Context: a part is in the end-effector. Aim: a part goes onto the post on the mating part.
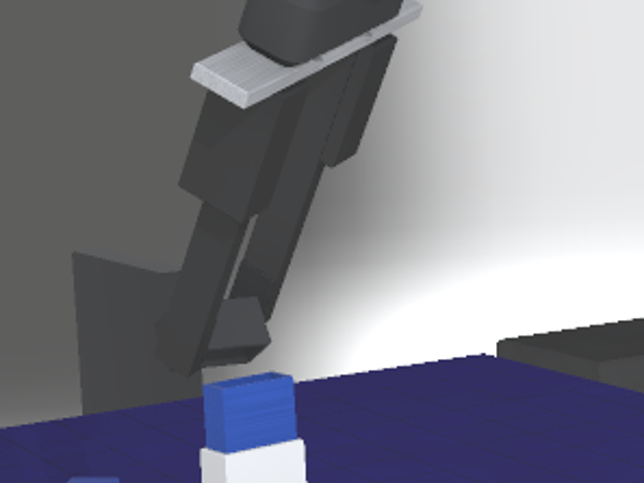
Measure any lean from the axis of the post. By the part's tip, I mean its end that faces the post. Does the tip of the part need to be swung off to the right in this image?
No.
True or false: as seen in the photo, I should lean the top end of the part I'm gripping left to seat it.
False
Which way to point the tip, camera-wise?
Away from the camera.
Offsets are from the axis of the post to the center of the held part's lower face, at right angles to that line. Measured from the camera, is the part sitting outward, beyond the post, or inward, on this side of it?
Outward
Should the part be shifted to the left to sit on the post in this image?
No
